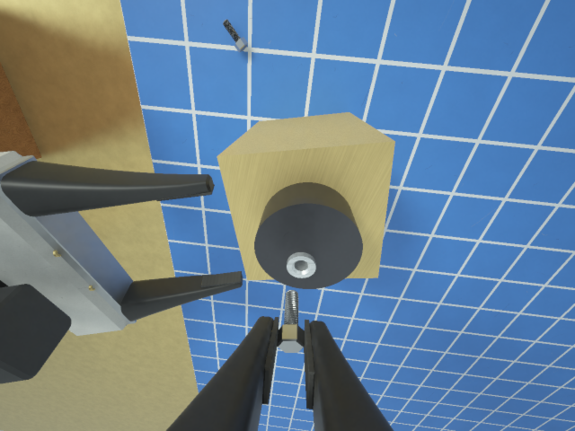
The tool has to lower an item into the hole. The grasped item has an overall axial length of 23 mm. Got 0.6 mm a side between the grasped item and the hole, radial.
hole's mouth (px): (301, 267)
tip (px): (292, 293)
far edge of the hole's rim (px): (300, 272)
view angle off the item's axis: 53°
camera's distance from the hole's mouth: 11.9 cm
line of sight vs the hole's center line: 43°
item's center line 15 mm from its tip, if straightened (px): (290, 324)
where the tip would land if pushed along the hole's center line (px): (293, 270)
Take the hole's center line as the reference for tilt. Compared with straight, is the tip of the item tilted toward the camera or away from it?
The tip is tilted 4° toward the camera.
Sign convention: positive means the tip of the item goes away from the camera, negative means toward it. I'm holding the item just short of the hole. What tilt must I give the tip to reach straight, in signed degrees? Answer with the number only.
4
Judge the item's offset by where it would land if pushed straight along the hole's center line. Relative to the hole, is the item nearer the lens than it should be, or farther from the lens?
Farther
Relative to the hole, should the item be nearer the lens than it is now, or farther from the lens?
Nearer
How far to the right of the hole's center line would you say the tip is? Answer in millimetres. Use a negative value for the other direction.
-3.9
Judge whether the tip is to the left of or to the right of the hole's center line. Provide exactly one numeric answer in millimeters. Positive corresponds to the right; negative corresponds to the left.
-3.9
